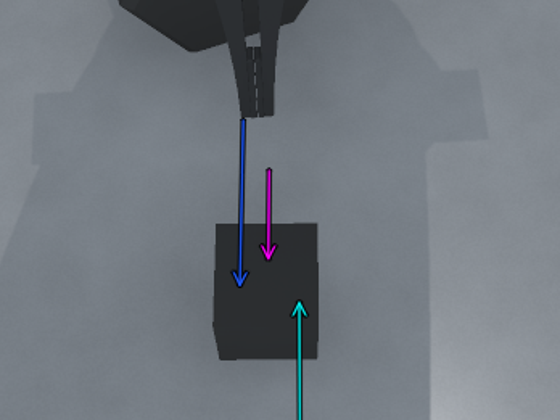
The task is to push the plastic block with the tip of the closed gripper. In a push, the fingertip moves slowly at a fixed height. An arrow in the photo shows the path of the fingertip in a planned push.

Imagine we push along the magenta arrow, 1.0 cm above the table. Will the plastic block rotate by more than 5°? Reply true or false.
false
